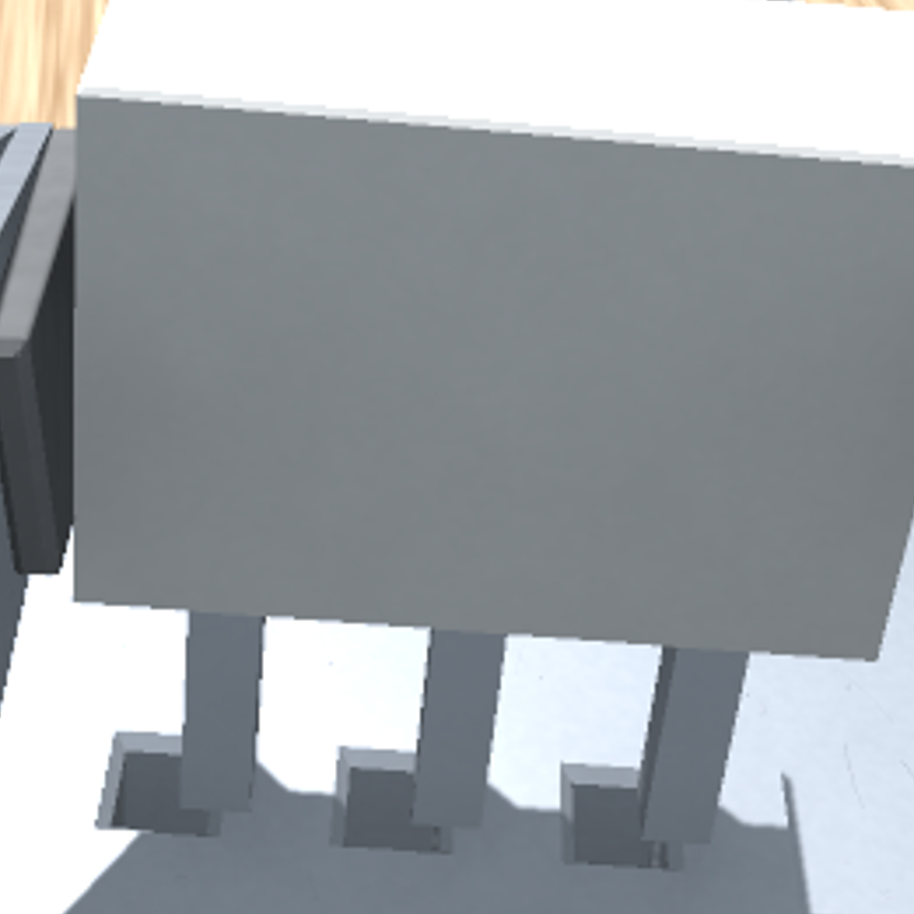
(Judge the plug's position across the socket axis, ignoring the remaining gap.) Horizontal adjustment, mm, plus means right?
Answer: -2.7 mm
